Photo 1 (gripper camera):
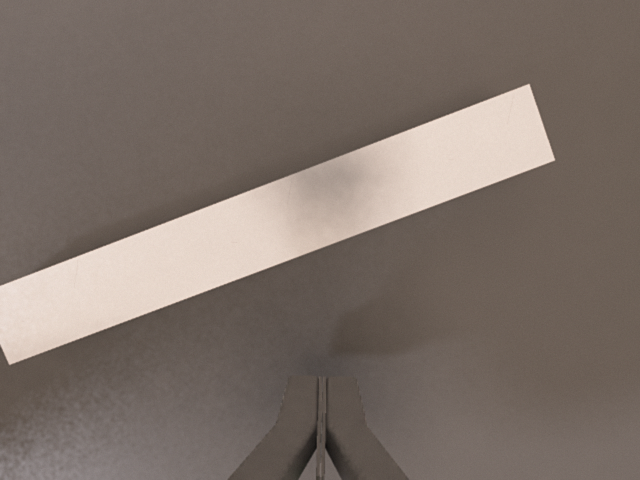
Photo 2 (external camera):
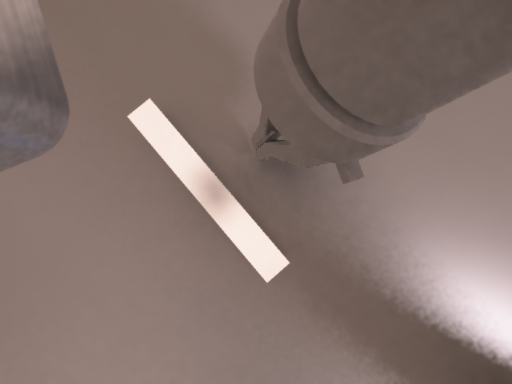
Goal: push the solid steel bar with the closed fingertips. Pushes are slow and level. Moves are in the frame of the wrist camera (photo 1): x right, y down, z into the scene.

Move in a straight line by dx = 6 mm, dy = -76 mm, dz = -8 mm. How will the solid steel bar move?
It slides, and turns counterclockwise by about 25° (seen from above).
